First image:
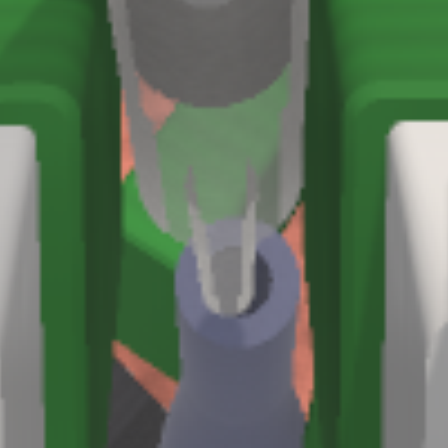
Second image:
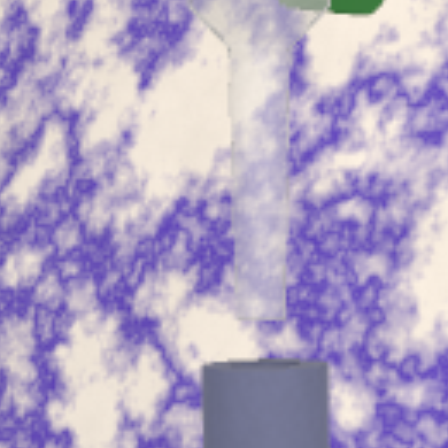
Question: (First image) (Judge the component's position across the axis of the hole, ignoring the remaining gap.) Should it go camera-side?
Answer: No.

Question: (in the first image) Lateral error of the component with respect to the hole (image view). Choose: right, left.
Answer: Left

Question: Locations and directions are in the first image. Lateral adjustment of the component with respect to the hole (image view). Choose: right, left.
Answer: Right

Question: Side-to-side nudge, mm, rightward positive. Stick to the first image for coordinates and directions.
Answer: 1 mm
